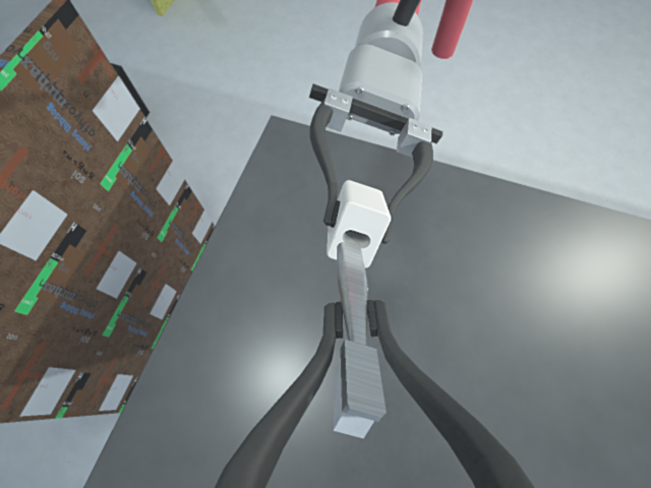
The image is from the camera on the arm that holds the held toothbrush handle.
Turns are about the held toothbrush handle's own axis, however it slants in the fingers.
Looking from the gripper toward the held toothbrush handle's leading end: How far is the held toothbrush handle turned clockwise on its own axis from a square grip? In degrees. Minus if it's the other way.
25
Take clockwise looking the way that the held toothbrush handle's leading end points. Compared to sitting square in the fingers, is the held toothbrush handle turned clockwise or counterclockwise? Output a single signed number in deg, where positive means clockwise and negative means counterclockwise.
25
